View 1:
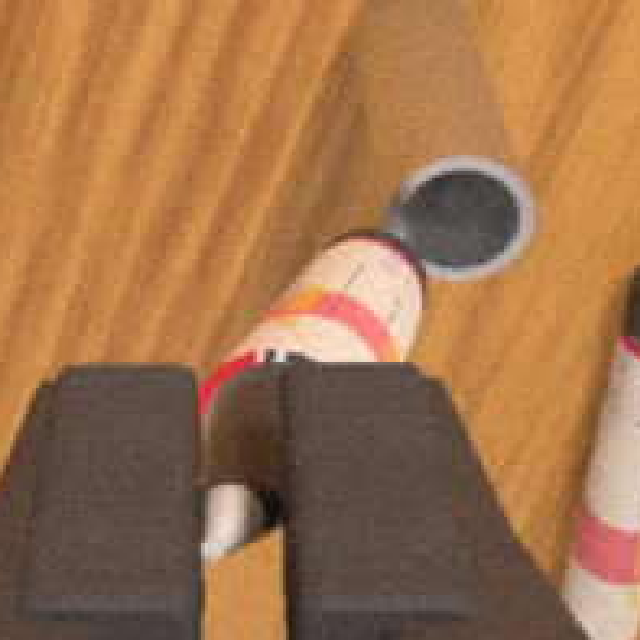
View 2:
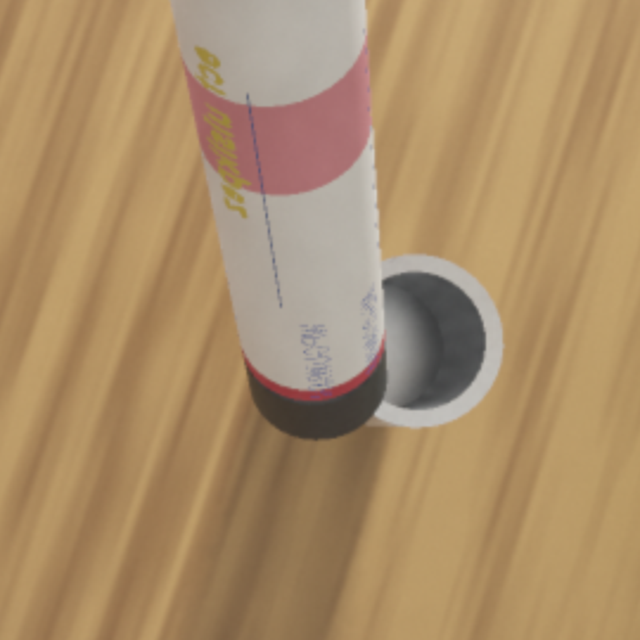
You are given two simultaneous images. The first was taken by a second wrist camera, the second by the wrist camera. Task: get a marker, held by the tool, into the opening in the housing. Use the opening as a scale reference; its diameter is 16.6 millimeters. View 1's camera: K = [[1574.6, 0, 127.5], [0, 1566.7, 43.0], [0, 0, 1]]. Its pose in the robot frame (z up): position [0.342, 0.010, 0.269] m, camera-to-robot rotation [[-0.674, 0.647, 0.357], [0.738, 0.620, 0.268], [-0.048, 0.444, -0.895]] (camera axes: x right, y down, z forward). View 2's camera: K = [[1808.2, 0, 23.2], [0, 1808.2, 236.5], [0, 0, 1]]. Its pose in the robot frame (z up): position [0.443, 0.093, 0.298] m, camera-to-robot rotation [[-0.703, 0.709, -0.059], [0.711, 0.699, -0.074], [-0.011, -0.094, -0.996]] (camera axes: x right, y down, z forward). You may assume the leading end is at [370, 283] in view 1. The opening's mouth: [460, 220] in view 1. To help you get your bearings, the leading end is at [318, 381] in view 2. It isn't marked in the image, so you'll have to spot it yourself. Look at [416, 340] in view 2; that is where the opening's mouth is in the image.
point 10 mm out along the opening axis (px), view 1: [470, 260]
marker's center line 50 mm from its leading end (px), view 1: [325, 358]
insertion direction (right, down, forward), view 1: [0.05, -0.44, 0.89]
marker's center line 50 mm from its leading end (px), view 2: [286, 139]
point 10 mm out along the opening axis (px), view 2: [434, 337]
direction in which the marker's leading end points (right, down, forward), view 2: [0.19, 0.51, 0.84]
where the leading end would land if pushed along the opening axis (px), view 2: [307, 382]
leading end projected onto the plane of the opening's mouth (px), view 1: [365, 250]
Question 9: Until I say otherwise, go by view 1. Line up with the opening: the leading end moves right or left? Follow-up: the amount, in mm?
right, 14 mm
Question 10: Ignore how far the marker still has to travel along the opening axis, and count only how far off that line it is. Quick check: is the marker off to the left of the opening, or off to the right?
It's off to the left.
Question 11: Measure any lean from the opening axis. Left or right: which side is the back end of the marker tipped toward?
Left
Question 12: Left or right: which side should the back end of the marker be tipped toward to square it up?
Right
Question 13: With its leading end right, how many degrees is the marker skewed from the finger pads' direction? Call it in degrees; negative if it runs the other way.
10
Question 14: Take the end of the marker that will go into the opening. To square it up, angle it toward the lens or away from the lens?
Toward the lens
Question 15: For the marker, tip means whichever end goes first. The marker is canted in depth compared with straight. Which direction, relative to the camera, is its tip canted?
Away from the camera
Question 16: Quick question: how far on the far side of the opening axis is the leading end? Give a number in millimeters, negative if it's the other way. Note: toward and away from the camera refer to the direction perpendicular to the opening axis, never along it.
2
